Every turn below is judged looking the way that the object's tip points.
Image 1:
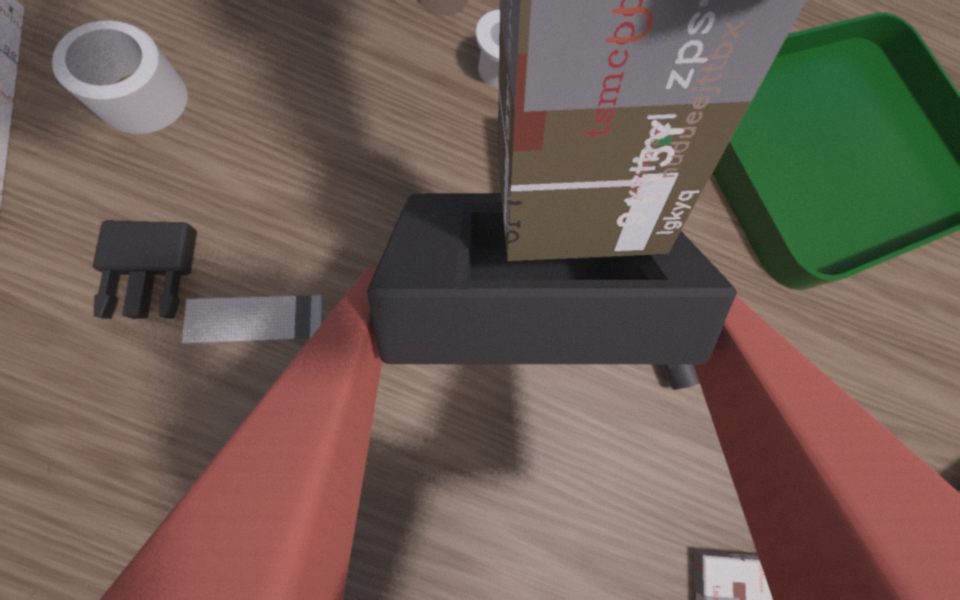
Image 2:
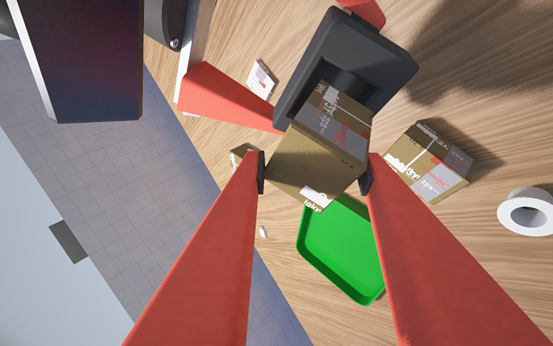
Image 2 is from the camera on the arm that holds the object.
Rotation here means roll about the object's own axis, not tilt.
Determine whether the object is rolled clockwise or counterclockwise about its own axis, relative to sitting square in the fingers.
Clockwise
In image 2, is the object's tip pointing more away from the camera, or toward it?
Away
